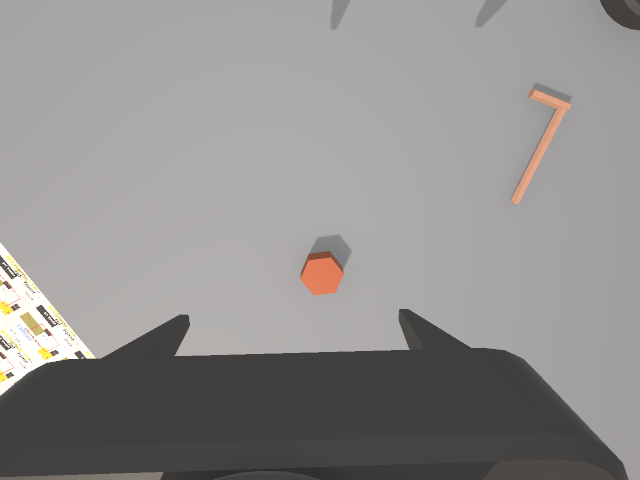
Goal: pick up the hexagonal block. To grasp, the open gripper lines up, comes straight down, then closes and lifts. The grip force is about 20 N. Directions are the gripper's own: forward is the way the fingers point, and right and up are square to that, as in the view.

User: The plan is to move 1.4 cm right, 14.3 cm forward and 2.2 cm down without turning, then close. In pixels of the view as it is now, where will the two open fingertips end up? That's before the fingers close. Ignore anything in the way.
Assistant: (266, 256) and (373, 253)

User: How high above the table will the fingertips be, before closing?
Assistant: 1.1 cm

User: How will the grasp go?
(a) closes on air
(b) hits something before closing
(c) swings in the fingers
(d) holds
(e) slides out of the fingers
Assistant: e

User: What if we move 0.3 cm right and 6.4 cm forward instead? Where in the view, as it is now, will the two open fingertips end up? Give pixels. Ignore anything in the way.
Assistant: (229, 266) and (378, 262)

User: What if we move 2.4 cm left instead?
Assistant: (133, 321) and (343, 315)

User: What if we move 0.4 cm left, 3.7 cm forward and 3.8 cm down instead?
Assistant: (212, 345) and (372, 341)
